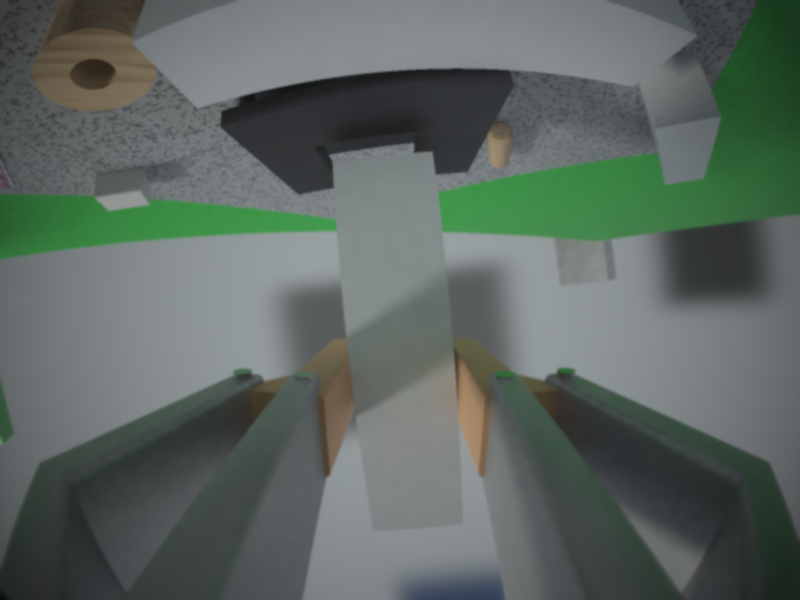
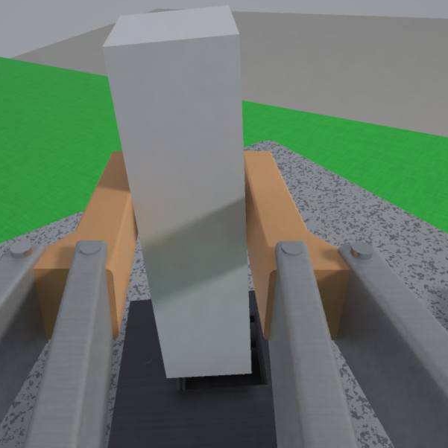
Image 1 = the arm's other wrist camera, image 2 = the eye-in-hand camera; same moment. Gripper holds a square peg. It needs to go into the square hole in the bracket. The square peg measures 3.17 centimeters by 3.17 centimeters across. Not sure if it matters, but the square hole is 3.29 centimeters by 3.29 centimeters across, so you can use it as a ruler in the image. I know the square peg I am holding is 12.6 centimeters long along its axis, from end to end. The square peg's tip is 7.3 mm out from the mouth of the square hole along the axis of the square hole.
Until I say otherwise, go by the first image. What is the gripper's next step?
Shift the square peg 4 mm left and 1 mm away from the camera. Then push it straight in.
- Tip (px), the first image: (385, 173)
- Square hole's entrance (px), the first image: (371, 157)
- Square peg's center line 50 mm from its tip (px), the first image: (398, 312)
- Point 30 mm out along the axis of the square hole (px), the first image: (381, 236)
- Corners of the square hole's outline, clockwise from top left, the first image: (317, 147), (418, 132), (415, 166), (336, 177)
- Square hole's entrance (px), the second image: (219, 348)
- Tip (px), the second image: (207, 339)
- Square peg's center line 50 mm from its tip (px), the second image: (196, 245)
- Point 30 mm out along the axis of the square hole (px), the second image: (212, 296)
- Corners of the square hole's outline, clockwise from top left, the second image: (180, 319), (254, 313), (264, 382), (178, 388)
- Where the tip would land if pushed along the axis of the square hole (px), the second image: (209, 351)
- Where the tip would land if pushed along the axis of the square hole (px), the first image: (382, 154)
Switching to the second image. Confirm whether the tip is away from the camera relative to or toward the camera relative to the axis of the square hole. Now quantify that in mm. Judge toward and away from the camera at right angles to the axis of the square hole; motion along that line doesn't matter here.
Toward, 1 mm
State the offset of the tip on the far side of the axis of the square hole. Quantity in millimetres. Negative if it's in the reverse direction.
-1
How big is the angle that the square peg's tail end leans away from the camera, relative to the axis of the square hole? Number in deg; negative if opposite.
-1
